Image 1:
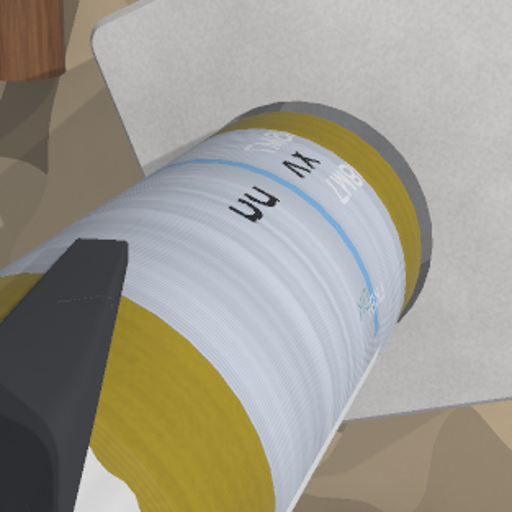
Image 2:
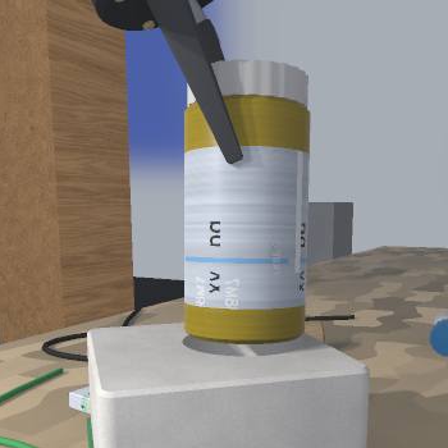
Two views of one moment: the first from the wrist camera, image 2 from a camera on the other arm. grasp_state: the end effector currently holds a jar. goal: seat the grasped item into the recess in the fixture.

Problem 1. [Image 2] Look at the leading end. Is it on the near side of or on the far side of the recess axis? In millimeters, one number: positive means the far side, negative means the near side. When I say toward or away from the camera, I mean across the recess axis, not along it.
-0.4
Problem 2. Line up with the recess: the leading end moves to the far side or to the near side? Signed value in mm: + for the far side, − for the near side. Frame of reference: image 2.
0.4
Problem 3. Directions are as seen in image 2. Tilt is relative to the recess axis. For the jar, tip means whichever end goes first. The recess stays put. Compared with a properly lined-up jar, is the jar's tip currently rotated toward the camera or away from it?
The tip is rotated 3° toward the camera.
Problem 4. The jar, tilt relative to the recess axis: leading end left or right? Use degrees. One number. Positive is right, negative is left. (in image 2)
-1
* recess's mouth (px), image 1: [301, 232]
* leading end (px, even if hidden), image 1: [297, 235]
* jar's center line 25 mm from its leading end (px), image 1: [245, 289]
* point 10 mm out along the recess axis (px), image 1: [283, 249]
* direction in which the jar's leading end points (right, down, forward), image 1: [0.40, -0.42, 0.82]
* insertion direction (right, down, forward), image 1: [0.39, -0.37, 0.84]
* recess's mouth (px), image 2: [244, 339]
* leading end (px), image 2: [244, 334]
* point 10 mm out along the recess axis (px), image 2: [244, 316]
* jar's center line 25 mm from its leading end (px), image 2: [245, 274]
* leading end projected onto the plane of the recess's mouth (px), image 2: [244, 340]
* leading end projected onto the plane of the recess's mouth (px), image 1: [301, 230]
